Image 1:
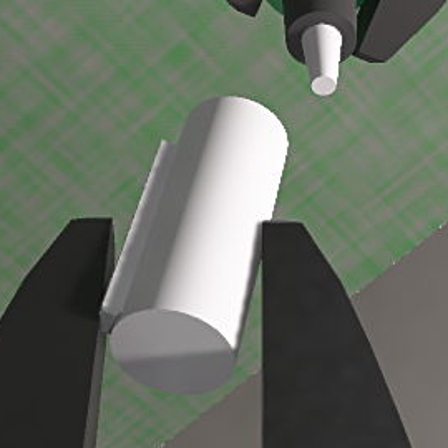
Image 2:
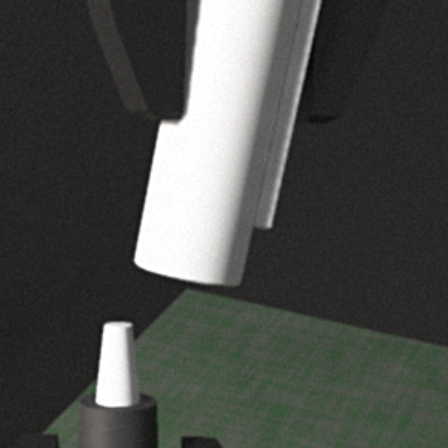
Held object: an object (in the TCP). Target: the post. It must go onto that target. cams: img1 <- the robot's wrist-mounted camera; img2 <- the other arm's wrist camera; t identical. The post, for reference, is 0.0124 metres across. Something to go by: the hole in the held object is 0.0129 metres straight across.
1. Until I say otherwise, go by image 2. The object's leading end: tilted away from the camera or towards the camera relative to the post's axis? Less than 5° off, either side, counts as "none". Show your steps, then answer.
If it were straight, the object would be seen about 82° from end-on
It's seen about 83° from end-on
Its tail end leans 83 - 82 = 1° away from the camera, so its leading end points towards the camera
=> none

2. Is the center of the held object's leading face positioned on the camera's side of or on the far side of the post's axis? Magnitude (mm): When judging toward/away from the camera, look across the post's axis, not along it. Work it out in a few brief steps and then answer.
Image 2: leading end at x=187, y=273, post at x=118, y=324
Image 1: leading end at x=235, y=138, post at x=323, y=85
Let g be the gap along the axis, d the offset away from image 2's camera, and s the offset to the right in image 2
s ≈ 9.9 mm
In image 2 it looks 7.7 mm out along the axis: 0.98 g + 0.18 d - 0.01 s = 7.7
In image 1 it looks 7.0 mm out along the axis: 0.65 g + 0.66 d - 0.38 s = 7.0
Solving: g = 6.1 mm, d = 10.3 mm
=> far side, 10.3 mm

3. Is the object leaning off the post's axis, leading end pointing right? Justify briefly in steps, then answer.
Leading end at x=187, y=273
30 mm back along its center line: x=230, y=63
If it were straight, that would be at x=192, y=58
The difference has a component of 38.1 px right
At about 7.12 px/mm, that's 38.1 / 7.12 = 5.4 mm
Its tail end leans asin(5.4 / 30) = 10° that way, so its leading end points left
=> no

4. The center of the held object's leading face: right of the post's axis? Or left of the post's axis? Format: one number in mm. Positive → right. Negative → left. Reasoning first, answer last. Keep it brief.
Leading end at x=187, y=273, post at x=118, y=324
Gap along the axis ≈ 5.9 mm
Pushed straight on, it lands at x=186, y=313
Its miss has a component of 68.1 px right
Scale that way ≈ 6.91 px/mm
Offset = 68.1 / 6.91 = 9.9 mm
=> 9.9
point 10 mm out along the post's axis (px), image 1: x=326, y=130
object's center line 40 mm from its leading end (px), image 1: x=178, y=334
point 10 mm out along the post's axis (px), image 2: x=118, y=252
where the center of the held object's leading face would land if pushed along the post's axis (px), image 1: x=235, y=111

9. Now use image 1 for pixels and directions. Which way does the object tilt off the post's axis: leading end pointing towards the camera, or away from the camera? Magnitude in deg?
away, 4°

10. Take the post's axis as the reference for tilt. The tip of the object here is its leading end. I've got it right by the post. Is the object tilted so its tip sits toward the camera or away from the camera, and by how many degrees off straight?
Tip away from the camera, 4°
